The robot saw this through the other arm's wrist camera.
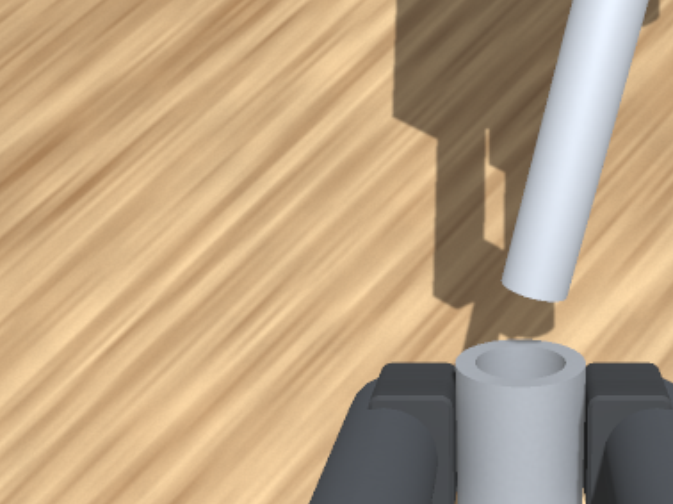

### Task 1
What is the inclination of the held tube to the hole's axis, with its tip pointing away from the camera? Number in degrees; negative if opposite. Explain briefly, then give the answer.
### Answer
If it were straight, the held tube would be seen about 72° from end-on
It's seen about 72° from end-on
Its tail end leans 72 - 72 = 0°
=> 0
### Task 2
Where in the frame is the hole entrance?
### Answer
(520, 362)
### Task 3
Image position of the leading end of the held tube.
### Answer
(534, 288)
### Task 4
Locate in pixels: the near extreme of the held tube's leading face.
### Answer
(534, 299)
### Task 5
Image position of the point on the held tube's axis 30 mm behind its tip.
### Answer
(596, 54)
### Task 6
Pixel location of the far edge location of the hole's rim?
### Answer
(520, 346)
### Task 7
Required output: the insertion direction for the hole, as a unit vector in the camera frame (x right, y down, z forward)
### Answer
[0.00, 0.93, 0.36]
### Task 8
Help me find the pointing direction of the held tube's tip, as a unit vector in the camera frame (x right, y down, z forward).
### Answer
[-0.24, 0.91, 0.35]
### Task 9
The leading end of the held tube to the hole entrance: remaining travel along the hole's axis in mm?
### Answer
9.7 mm
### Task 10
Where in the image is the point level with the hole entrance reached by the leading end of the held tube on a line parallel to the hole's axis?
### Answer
(533, 360)
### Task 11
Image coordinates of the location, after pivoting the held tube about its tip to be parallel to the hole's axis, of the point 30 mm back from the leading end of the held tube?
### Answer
(536, 46)
